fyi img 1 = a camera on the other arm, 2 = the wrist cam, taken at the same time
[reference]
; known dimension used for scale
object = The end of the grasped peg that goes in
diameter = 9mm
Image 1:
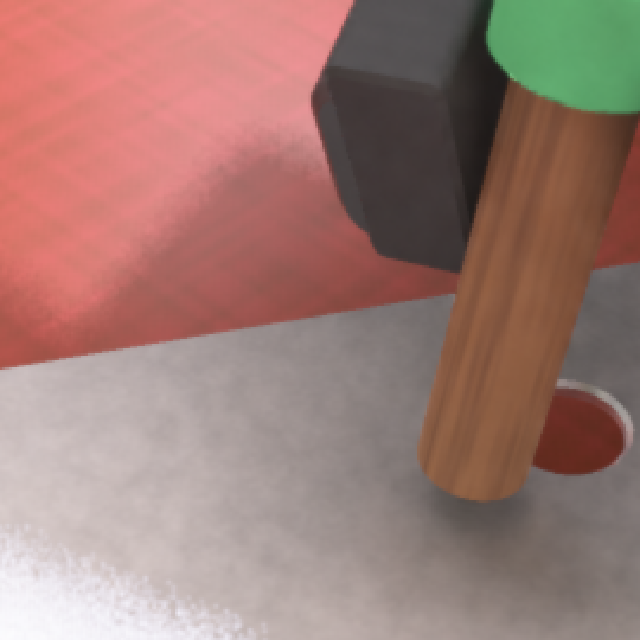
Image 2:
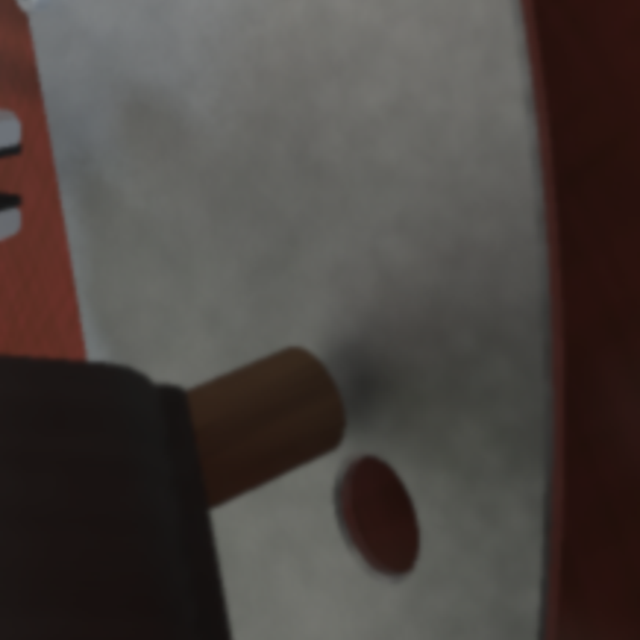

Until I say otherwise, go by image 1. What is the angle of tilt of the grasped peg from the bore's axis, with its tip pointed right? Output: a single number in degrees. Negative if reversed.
-7
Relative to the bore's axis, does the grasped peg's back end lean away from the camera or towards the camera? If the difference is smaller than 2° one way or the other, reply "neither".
Away
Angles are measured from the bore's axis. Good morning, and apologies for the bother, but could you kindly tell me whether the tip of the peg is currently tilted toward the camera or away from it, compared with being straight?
Toward
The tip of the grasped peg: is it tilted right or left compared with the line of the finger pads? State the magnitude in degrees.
Left, 10°
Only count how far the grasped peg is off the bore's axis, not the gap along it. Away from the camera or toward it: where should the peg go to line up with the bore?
Away from it
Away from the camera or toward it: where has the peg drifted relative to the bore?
Toward it
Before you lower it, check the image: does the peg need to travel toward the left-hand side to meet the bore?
No
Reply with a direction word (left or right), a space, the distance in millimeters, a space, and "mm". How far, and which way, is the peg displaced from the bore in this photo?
left 7.1 mm
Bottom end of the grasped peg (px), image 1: [472, 459]
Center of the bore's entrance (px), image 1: [566, 426]
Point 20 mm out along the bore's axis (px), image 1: [596, 239]
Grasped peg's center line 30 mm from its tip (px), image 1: [561, 146]
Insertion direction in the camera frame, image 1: [-0.04, 0.72, 0.69]
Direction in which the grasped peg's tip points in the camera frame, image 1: [-0.16, 0.75, 0.65]
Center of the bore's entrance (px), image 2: [374, 518]
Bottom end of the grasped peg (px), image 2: [309, 399]
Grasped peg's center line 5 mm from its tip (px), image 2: [259, 422]
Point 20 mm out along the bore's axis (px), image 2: [160, 595]
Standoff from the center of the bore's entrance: 2.7 mm
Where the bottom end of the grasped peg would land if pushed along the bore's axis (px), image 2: [336, 391]
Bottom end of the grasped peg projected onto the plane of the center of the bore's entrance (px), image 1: [470, 483]
